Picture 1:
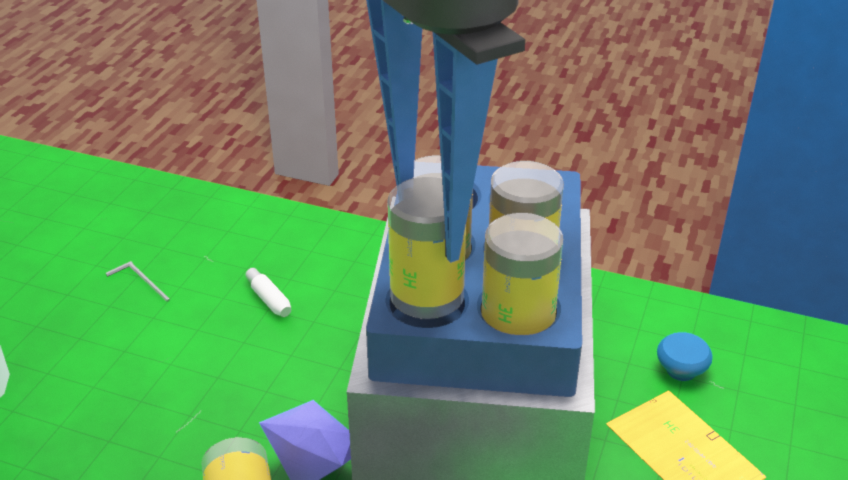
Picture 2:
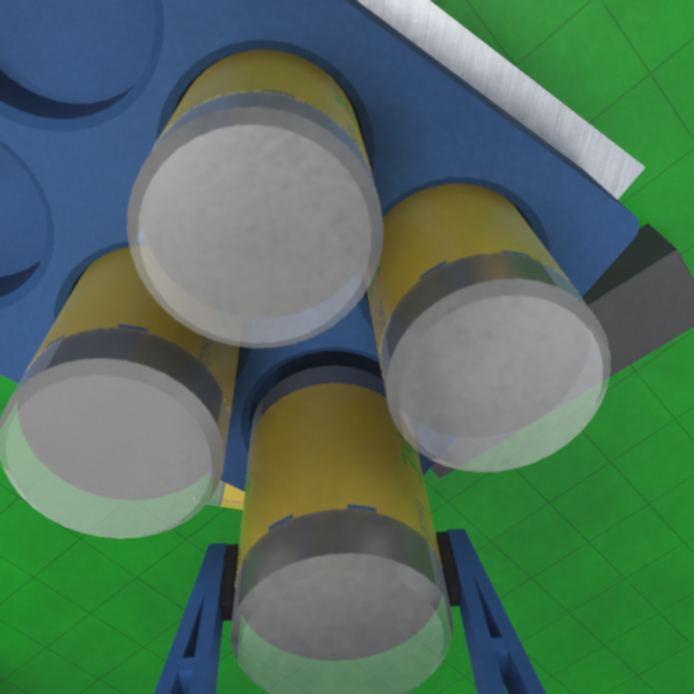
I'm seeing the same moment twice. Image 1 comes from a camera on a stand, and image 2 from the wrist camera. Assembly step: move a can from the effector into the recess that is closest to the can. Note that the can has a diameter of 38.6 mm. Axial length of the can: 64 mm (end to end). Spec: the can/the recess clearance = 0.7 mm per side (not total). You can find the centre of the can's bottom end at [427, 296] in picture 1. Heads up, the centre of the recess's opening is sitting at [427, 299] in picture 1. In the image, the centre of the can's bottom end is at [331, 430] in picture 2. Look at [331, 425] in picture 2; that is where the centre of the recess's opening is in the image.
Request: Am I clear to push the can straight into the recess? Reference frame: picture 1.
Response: Yes. It's lined up and straight, so push it straight in.
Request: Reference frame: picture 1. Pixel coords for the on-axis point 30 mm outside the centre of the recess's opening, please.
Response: [427, 255]
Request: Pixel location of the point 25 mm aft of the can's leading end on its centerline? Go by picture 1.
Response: [427, 259]
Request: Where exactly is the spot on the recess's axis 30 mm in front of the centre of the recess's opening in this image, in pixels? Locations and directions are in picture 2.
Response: [336, 507]
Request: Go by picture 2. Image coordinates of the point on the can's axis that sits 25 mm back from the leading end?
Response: [335, 497]
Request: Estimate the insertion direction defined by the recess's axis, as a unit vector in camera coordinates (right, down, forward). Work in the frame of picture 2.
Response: [-0.06, -0.48, 0.87]
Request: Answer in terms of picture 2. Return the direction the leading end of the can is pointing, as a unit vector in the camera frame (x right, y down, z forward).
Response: [-0.05, -0.48, 0.87]
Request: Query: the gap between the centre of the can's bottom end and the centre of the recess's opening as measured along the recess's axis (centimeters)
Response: 0.19
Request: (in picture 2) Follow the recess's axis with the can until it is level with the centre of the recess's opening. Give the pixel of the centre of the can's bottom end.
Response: [331, 425]
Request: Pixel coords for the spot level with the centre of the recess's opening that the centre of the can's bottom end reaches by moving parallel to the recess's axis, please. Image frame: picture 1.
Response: [427, 299]
